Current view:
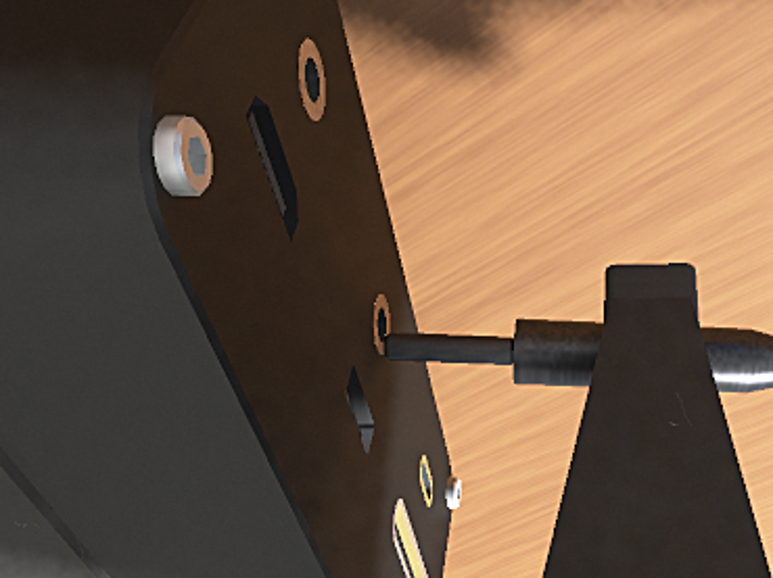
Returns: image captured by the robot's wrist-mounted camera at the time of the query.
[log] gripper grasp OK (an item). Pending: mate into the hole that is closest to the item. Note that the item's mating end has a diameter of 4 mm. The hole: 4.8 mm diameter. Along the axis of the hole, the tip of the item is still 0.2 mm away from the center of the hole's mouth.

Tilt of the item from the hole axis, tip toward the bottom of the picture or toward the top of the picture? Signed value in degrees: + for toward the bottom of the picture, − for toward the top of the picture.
-2
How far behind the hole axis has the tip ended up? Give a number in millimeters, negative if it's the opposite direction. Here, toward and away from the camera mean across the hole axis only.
+1.0
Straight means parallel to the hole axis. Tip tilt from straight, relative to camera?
3° toward the camera.
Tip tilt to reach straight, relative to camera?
3° away from the camera.
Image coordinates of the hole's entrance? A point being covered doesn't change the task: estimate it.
(381, 324)
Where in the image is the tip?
(385, 346)
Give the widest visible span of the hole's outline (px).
34 px
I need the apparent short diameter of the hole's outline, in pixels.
9 px
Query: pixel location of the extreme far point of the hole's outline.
(386, 324)
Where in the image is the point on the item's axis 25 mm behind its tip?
(565, 353)
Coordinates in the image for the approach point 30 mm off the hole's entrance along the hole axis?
(598, 324)
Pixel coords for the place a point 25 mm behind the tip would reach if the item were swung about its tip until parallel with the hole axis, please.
(565, 345)
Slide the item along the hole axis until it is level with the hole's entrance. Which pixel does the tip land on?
(383, 346)
